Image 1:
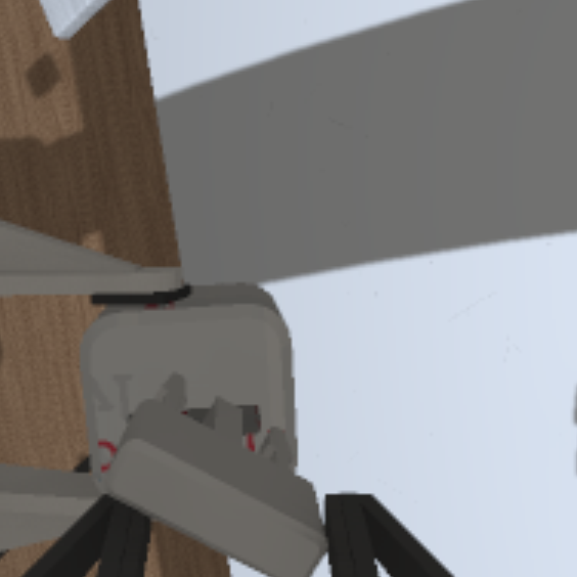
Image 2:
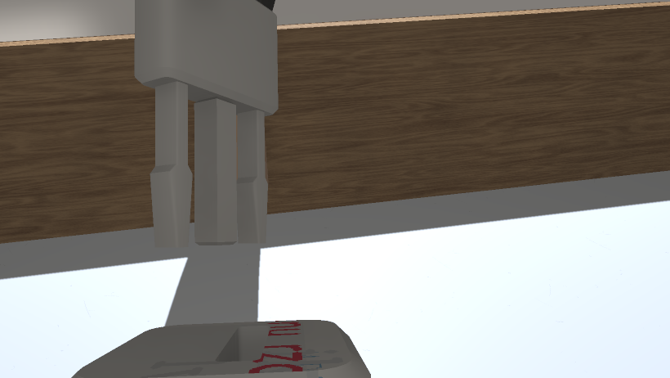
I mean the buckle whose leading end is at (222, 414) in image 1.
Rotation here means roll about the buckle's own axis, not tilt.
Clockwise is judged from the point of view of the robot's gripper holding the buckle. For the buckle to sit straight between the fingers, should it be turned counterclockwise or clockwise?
counterclockwise
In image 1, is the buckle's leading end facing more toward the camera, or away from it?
away
